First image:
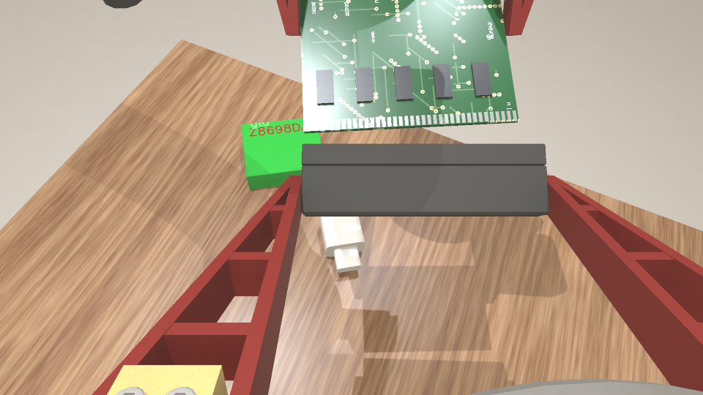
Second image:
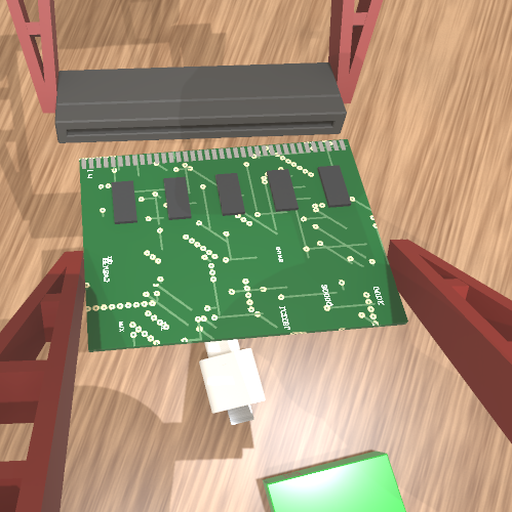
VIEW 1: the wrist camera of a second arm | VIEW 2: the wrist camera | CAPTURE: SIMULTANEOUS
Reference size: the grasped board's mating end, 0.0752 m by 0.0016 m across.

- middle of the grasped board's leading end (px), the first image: [411, 127]
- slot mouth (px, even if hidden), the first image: [421, 146]
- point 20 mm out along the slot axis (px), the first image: [420, 90]
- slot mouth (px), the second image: [200, 128]
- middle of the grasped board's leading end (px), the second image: [214, 150]
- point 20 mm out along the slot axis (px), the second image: [207, 179]
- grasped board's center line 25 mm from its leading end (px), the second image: [228, 223]
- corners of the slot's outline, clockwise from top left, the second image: [70, 130], [330, 121], [328, 127], [71, 135]
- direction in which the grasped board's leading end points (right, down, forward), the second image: [-0.09, -0.87, 0.49]
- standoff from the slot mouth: 7.2 mm
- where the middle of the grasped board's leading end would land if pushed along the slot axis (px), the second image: [211, 132]
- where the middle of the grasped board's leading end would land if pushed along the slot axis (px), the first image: [411, 147]

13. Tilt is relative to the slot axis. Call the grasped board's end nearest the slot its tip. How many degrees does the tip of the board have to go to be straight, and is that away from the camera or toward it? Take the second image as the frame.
6°, away from the camera

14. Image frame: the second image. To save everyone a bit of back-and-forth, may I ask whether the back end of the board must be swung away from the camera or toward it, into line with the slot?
Toward

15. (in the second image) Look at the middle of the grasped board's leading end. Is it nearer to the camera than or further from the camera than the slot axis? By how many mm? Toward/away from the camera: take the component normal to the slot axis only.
further, 2.1 mm

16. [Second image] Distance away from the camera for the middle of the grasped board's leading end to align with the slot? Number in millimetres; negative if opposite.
-2.1

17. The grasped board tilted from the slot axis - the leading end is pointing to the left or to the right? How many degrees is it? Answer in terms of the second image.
left, 2°

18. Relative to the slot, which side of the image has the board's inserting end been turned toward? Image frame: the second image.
Left

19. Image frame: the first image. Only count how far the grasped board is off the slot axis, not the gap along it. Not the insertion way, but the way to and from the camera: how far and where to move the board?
1.0 mm closer to the camera

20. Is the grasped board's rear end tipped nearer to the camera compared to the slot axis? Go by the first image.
no

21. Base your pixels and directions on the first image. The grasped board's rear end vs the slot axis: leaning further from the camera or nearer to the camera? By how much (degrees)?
further, 5°
